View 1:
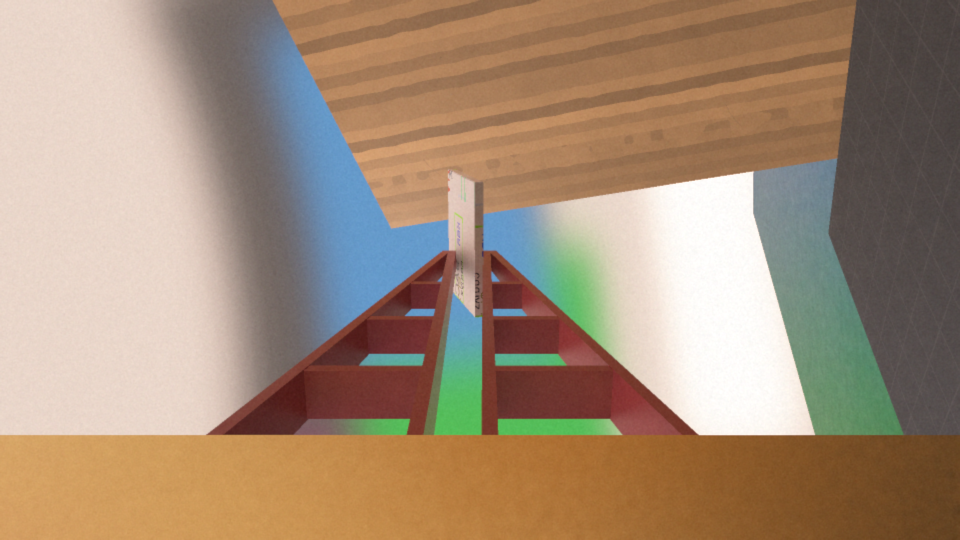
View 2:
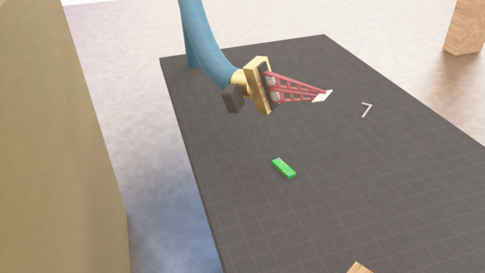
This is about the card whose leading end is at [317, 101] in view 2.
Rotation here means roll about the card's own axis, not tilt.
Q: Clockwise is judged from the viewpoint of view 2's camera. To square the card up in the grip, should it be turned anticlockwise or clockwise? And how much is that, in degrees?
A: 17° clockwise
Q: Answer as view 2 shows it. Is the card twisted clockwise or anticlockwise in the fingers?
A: anticlockwise
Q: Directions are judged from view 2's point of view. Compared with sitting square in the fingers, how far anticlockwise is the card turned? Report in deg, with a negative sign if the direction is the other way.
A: 17
